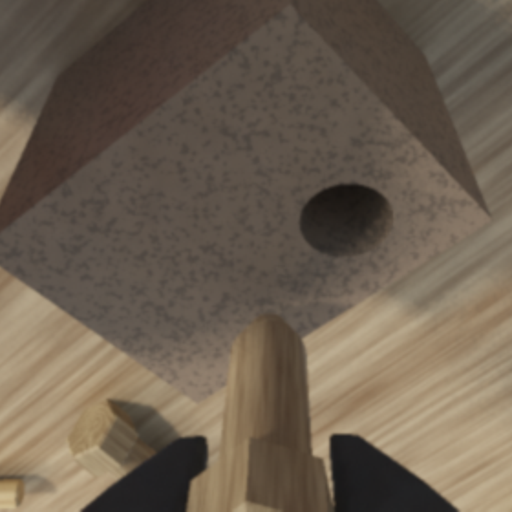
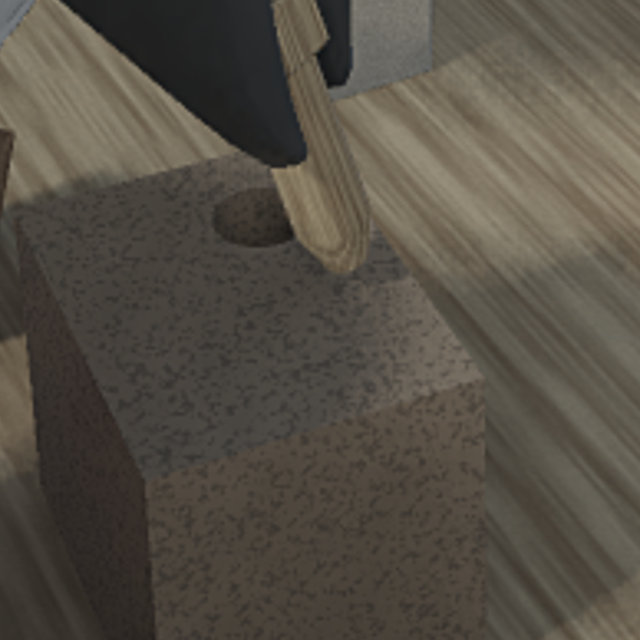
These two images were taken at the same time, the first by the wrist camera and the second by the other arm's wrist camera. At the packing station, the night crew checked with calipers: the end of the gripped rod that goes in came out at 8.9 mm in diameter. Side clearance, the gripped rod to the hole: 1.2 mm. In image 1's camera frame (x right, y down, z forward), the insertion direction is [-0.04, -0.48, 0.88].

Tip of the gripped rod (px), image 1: (269, 331)
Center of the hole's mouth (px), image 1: (346, 221)
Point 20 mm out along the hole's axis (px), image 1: (368, 360)
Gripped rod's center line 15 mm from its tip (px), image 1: (267, 412)
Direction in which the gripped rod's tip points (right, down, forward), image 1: [-0.02, -0.21, 0.98]
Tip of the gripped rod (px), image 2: (347, 259)
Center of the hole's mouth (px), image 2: (260, 217)
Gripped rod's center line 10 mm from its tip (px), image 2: (319, 183)
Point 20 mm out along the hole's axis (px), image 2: (252, 70)
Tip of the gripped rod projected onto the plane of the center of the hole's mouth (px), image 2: (348, 287)
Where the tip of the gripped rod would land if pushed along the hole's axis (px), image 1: (268, 306)
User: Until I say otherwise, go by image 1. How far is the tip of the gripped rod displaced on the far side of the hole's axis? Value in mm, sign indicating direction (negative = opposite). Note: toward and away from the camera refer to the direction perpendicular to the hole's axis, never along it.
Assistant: 13
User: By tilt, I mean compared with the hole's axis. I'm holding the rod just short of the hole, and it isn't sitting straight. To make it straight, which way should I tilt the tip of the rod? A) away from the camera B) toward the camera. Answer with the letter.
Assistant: B
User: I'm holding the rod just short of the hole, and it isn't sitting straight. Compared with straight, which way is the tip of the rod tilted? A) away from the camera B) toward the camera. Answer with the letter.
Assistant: A
